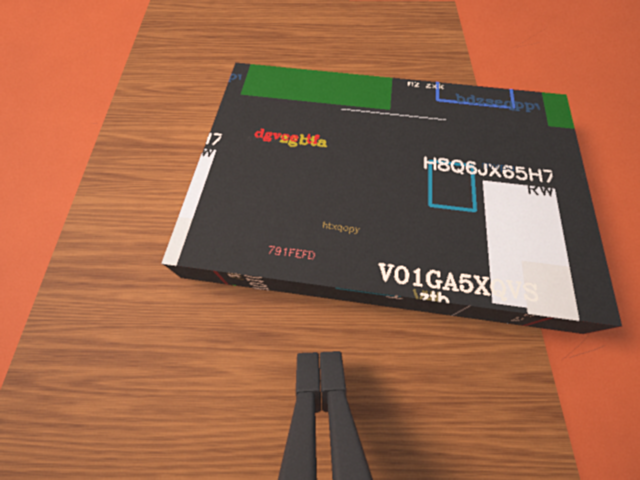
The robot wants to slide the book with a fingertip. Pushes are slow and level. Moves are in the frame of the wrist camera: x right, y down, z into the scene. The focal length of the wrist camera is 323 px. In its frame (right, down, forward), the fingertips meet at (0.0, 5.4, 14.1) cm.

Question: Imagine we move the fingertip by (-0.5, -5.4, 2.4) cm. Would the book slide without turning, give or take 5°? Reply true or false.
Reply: false

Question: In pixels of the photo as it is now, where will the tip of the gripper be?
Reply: (310, 239)

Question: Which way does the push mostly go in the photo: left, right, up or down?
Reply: up
